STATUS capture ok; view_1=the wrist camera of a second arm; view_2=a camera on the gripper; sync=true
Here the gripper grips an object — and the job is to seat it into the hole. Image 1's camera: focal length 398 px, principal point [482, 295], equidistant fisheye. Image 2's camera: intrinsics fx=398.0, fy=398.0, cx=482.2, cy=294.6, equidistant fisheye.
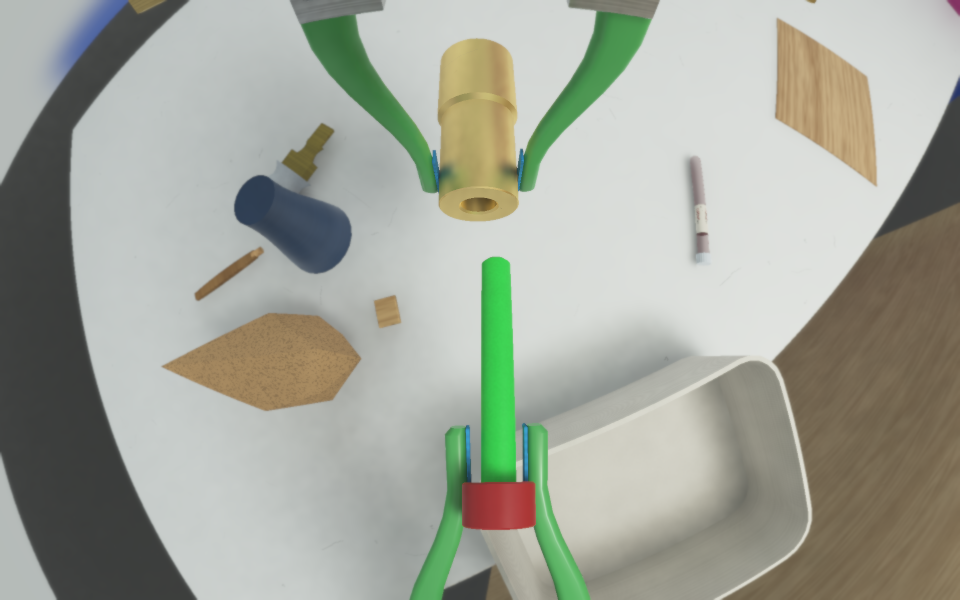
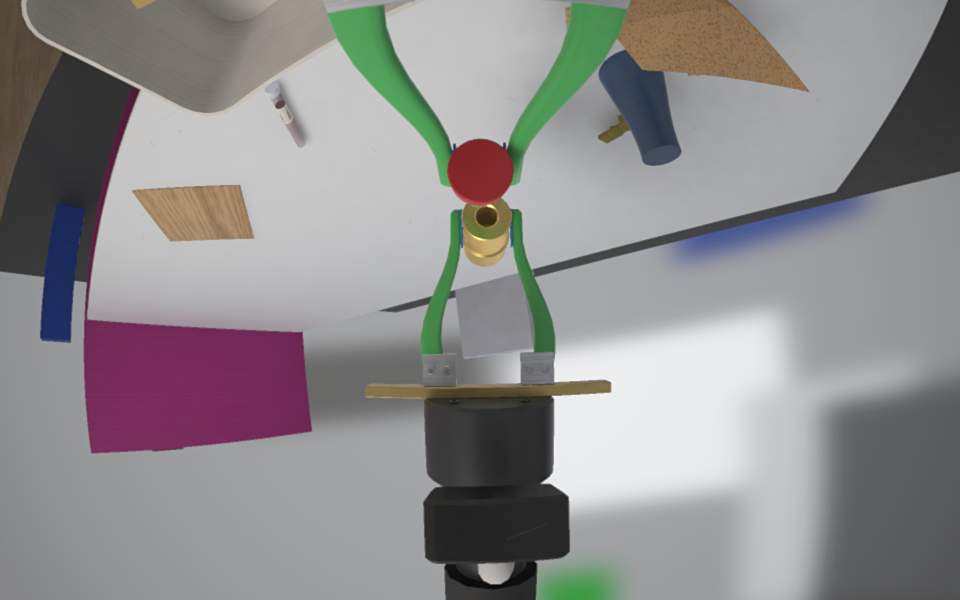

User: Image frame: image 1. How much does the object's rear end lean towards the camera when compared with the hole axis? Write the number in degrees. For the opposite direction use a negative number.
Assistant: +15
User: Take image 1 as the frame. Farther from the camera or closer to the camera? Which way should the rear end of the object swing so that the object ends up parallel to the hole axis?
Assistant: Farther
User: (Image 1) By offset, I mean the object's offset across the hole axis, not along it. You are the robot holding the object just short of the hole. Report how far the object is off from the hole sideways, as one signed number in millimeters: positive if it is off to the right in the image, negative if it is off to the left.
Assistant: +5.0 mm
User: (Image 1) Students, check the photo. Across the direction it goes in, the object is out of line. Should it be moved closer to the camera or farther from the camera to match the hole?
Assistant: Closer
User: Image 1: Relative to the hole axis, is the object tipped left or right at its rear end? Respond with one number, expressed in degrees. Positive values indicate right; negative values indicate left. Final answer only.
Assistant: -1
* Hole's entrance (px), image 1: [478, 206]
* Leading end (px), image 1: [495, 261]
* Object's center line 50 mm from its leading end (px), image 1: [498, 422]
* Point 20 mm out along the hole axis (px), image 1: [479, 265]
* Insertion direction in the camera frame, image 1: [-0.02, -0.98, 0.22]
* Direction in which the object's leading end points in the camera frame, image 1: [0.00, -0.89, 0.47]
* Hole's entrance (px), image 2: [486, 216]
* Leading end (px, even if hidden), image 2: [476, 197]
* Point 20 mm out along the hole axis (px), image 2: [487, 202]
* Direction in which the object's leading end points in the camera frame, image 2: [-0.03, -0.15, 0.99]
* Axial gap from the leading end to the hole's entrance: 1.77 cm
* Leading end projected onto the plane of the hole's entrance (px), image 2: [476, 209]
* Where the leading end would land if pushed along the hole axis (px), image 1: [494, 210]
